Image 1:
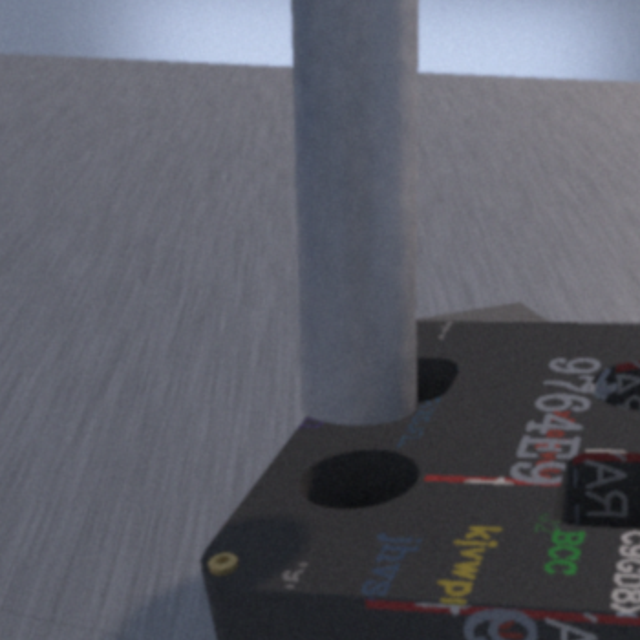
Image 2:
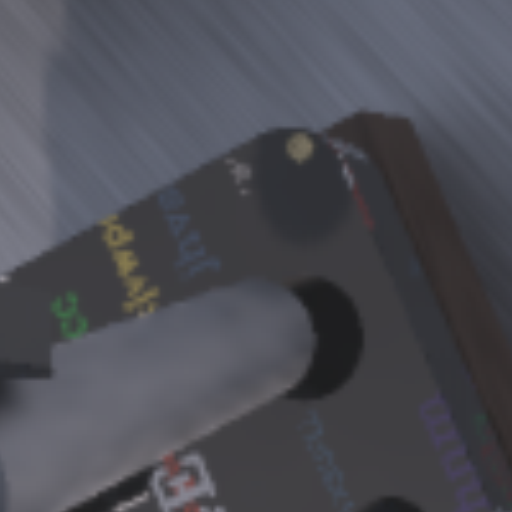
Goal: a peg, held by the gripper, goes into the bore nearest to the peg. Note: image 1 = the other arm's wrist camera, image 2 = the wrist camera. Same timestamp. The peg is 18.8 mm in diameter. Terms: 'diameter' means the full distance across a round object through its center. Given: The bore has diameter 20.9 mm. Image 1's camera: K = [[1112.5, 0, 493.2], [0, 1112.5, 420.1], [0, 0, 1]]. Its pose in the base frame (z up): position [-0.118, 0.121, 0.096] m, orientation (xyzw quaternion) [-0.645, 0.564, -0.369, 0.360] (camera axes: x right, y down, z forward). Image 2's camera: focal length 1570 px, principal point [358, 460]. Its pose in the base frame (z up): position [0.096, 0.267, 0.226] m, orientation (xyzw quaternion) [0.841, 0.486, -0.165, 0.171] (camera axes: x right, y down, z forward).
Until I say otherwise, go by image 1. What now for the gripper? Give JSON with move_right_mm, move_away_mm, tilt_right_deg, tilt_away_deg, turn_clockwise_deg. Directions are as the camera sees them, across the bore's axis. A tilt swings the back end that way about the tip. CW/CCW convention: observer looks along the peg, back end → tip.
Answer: {"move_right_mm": -1.5, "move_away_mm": 1.6, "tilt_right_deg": -7, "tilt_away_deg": -7, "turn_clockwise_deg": 0}
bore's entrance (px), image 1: [359, 477]
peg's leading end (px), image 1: [358, 406]
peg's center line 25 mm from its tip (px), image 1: [357, 256]
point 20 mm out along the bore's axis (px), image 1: [344, 372]
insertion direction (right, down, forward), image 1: [0.07, 0.89, 0.44]
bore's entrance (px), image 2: [303, 338]
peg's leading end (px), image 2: [258, 338]
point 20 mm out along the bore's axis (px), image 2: [257, 338]
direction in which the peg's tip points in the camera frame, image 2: [0.32, -0.24, 0.92]
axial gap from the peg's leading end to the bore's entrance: 14.2 mm
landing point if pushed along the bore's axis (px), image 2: [291, 338]
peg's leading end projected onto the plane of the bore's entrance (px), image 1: [368, 480]

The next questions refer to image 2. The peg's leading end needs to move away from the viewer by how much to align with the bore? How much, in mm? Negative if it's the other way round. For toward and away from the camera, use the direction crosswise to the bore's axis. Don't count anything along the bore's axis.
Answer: -2.2

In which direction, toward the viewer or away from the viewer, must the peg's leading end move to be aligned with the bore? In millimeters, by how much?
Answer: 2.2 mm toward

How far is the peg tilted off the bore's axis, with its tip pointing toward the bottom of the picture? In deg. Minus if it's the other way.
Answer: -10

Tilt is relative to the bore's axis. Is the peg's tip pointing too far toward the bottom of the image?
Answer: No
